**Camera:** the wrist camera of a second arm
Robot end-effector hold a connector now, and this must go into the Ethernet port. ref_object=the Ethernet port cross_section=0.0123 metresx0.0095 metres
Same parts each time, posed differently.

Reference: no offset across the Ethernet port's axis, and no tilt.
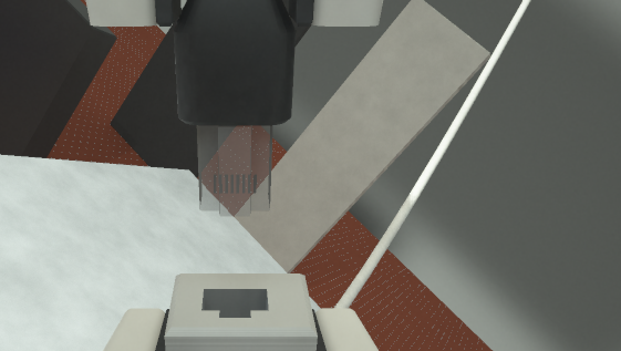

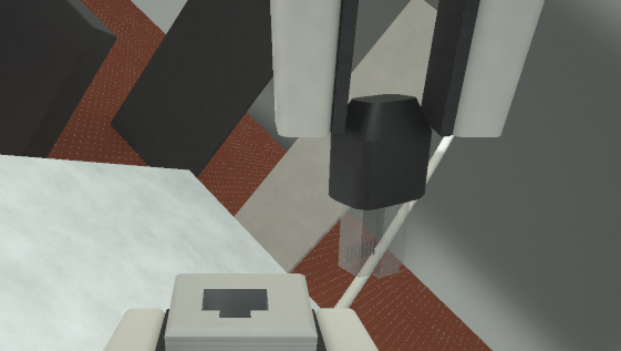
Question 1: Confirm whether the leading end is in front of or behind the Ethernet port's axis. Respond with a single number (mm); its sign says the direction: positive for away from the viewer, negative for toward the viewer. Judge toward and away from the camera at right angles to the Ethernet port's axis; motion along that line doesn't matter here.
+16

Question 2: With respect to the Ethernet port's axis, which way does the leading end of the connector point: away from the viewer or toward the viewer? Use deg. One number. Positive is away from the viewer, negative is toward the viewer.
-5

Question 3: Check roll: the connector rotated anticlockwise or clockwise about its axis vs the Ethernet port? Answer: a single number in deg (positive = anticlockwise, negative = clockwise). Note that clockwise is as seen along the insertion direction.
+28

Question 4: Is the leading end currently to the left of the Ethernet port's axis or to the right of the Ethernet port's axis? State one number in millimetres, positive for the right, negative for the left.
+26

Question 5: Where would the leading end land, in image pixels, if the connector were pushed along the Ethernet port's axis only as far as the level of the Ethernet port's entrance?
(370, 268)

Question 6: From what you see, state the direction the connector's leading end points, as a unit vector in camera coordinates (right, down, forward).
[0.04, 0.90, 0.42]

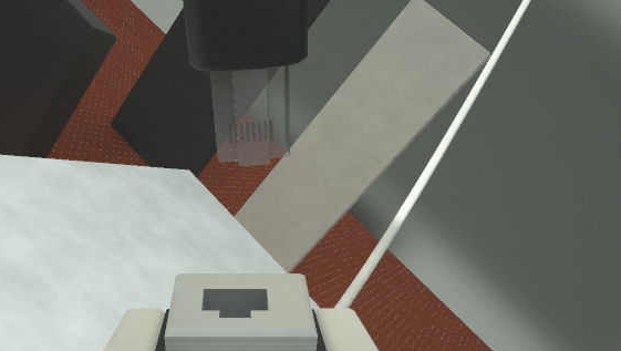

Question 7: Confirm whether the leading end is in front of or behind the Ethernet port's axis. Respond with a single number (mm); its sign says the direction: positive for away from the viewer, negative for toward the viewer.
+2

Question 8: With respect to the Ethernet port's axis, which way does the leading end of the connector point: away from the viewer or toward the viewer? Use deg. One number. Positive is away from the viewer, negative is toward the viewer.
+5

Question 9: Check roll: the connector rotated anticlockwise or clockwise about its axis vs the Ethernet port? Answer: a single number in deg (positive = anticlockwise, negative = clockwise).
+2

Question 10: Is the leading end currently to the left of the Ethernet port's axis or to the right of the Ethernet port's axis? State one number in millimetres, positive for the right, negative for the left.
+3

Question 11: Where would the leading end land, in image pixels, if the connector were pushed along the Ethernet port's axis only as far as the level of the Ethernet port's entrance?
(250, 293)

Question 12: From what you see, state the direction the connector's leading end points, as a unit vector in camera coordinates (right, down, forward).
[0.07, 0.82, 0.57]

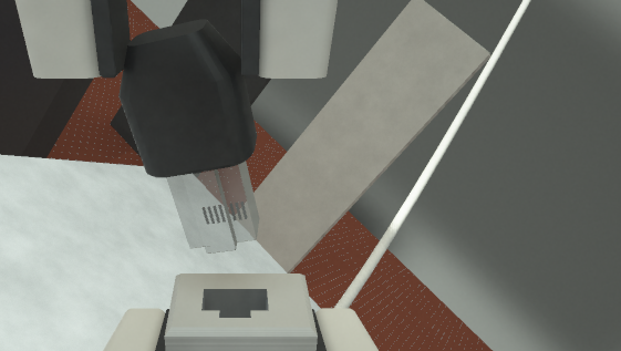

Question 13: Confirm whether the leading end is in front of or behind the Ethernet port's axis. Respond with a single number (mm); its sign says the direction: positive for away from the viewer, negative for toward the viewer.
-2

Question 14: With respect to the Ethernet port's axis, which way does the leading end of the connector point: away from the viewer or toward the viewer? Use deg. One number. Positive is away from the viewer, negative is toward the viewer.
+5

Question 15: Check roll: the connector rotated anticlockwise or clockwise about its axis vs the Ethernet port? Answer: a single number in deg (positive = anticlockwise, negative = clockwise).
-7

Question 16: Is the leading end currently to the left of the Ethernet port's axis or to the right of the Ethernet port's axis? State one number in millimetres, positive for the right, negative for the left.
-2

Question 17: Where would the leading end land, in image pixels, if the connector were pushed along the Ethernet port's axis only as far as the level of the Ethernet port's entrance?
(226, 304)

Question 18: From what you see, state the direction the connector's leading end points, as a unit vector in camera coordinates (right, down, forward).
[0.22, 0.79, 0.57]

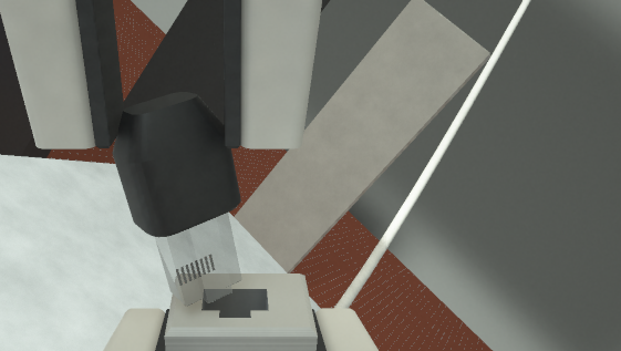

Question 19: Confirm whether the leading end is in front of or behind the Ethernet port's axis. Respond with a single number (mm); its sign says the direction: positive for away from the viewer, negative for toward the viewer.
-2

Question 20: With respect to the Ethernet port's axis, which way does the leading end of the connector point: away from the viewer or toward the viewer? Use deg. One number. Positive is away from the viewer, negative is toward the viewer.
-1

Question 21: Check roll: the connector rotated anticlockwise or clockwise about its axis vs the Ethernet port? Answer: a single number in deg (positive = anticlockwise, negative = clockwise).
+31

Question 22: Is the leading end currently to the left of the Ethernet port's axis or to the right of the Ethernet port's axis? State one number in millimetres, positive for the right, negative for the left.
-5

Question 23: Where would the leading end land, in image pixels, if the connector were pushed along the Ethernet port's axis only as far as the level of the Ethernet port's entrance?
(207, 305)

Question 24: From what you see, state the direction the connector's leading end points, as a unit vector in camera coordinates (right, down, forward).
[0.18, 0.85, 0.49]

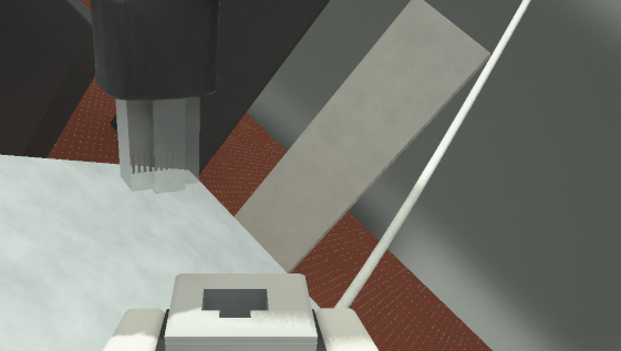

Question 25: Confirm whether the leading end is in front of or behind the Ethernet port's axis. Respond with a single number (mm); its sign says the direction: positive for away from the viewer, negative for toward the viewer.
+2

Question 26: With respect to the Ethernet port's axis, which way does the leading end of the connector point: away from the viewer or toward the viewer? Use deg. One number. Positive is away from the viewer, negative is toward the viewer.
0

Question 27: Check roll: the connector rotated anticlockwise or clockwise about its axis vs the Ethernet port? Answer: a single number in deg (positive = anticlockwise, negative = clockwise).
+26

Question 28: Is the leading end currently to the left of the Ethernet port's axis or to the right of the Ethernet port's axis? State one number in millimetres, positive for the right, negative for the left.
-13

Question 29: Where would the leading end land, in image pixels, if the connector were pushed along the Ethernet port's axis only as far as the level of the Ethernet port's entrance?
(168, 295)

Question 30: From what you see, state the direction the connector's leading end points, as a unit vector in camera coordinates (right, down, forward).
[-0.05, 0.86, 0.51]

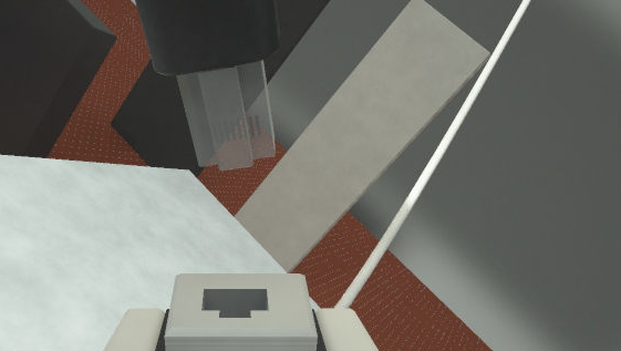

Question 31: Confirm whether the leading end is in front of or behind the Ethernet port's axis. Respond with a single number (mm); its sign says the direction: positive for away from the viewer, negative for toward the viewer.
-4

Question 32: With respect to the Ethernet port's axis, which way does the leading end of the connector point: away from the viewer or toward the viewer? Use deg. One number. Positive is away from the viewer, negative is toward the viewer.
+8

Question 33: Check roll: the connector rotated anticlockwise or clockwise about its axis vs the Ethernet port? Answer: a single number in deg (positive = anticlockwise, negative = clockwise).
-3

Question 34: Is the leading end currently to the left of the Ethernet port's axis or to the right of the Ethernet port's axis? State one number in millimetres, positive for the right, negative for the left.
0

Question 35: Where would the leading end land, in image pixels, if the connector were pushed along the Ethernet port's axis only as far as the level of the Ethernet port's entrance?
(237, 310)

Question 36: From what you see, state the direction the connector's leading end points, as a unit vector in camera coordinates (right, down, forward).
[0.18, 0.77, 0.62]

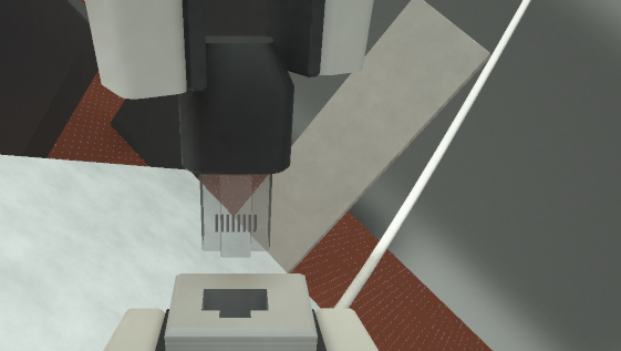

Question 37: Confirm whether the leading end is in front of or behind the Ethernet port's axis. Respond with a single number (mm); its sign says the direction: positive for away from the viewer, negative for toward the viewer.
0

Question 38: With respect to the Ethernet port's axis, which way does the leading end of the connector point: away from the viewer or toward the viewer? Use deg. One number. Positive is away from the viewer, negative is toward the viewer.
0

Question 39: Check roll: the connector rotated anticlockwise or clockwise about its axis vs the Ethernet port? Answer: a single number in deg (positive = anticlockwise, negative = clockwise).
0

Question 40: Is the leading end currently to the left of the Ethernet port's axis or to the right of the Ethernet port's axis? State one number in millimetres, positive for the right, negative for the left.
0

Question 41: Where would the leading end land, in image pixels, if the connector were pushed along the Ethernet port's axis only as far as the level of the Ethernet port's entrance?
(236, 299)

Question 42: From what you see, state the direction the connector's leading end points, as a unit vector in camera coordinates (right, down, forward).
[0.00, 0.86, 0.50]
